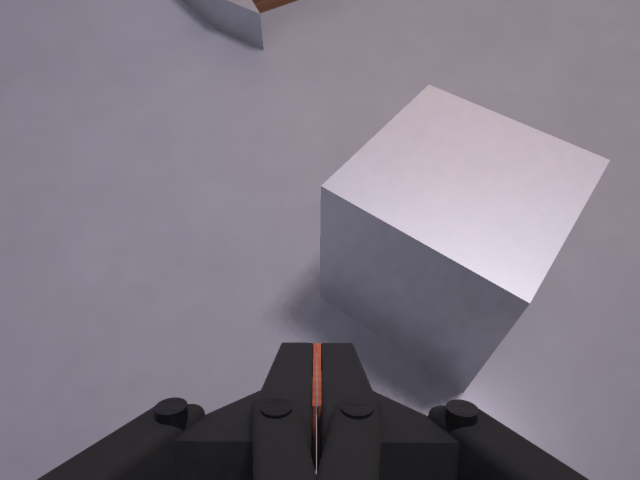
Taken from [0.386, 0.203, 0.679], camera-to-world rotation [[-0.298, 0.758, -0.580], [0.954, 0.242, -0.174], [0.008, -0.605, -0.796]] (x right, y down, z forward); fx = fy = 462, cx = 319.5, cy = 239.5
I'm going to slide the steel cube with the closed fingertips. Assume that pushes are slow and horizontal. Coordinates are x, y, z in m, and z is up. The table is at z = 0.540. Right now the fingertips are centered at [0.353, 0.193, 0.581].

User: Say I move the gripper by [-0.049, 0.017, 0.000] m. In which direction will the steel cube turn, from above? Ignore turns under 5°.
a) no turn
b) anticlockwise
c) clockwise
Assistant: a

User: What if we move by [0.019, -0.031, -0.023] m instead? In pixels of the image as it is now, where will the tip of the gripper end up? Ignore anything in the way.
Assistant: [170, 460]
